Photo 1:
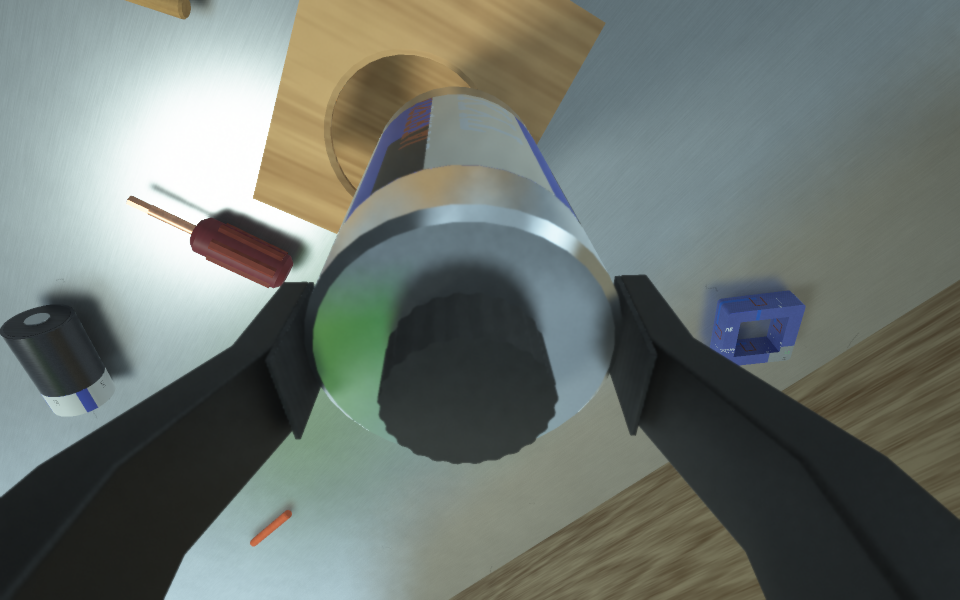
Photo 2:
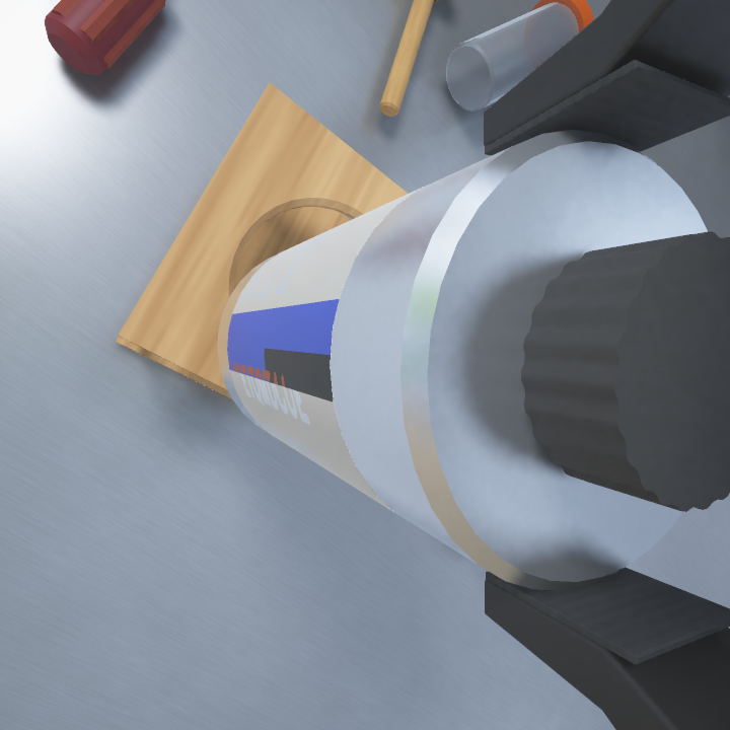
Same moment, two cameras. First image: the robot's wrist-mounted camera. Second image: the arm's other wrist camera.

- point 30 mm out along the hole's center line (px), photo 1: (398, 172)
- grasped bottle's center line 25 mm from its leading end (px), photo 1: (457, 198)
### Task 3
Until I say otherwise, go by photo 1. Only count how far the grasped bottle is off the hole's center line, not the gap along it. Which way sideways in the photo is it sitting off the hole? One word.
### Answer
right
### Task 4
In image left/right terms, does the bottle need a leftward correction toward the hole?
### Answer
Yes
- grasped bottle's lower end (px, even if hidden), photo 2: (313, 346)
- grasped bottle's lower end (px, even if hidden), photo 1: (456, 172)
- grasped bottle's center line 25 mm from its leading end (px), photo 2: (347, 348)
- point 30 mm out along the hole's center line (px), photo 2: (367, 282)
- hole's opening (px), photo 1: (410, 145)
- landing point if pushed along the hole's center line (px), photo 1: (457, 165)
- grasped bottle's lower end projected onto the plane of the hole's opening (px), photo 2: (304, 347)
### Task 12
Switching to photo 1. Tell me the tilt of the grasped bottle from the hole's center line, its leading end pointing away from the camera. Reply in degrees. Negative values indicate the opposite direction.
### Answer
1
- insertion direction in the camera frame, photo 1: [0.01, -0.57, 0.82]
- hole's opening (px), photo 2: (326, 295)
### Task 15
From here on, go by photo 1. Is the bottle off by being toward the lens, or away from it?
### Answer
Away from the lens, 1.8 mm.
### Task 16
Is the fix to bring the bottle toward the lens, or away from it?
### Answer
Toward the lens, 1.8 mm.
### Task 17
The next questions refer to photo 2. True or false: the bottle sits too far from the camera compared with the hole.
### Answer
False
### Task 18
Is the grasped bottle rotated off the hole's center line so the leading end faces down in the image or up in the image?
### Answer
up
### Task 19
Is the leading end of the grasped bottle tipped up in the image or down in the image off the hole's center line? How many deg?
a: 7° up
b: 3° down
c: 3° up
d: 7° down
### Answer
c
